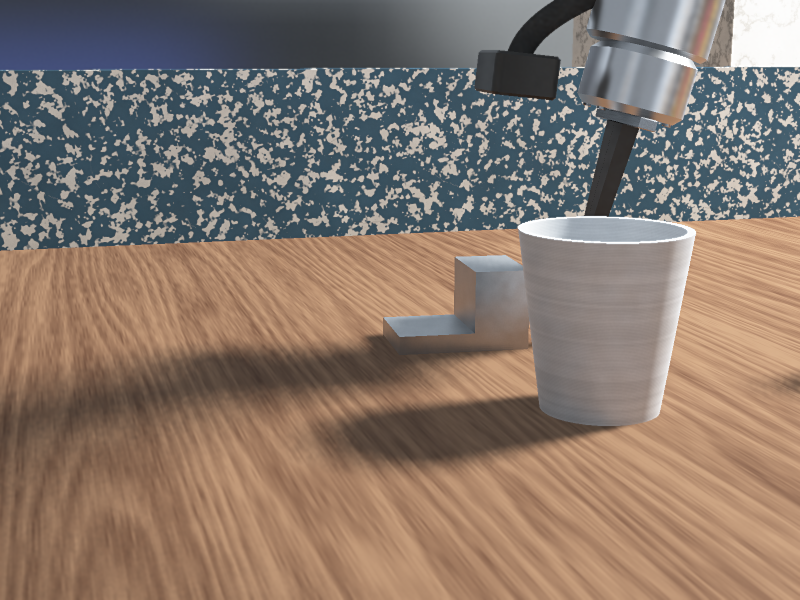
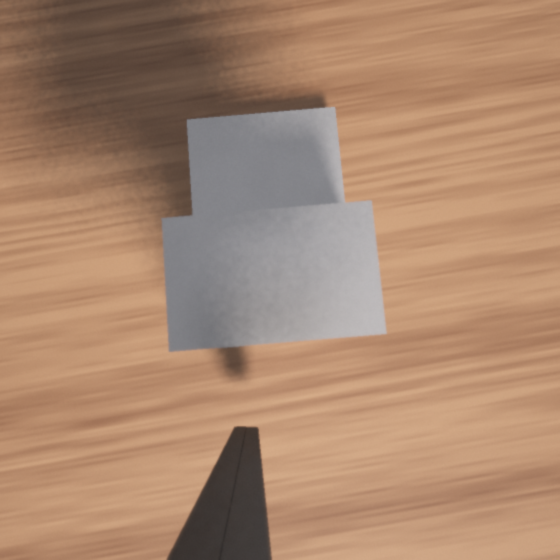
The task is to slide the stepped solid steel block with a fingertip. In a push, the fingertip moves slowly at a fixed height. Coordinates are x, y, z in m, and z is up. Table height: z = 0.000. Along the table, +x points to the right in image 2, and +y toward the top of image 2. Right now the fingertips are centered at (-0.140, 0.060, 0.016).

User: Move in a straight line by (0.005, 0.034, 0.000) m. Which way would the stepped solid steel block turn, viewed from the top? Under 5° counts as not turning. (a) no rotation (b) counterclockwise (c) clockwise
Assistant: a
